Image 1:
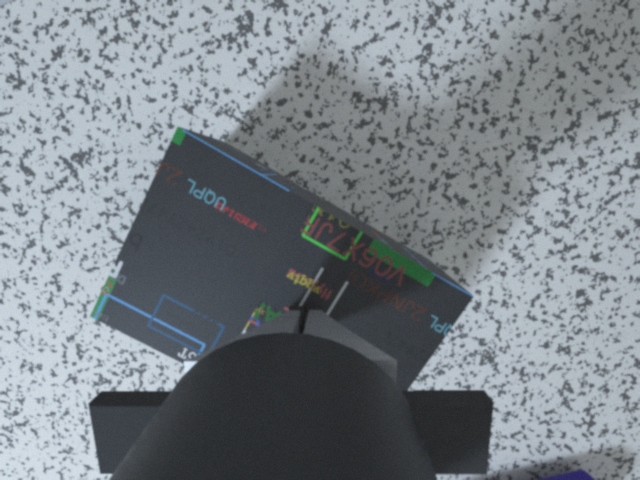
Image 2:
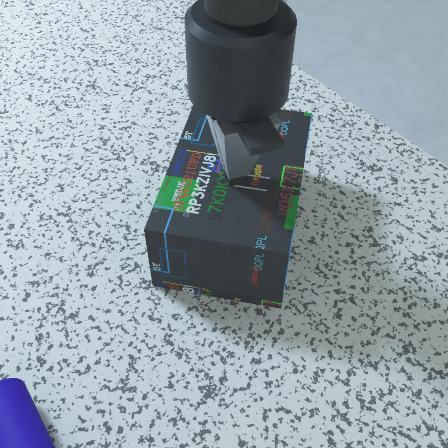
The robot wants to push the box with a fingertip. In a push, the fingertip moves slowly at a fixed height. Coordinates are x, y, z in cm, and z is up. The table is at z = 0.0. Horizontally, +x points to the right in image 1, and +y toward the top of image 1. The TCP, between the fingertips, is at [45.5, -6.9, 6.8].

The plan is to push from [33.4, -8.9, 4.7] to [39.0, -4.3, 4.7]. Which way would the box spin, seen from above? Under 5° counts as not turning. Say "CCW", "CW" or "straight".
CW

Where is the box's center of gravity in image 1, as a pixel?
[286, 283]
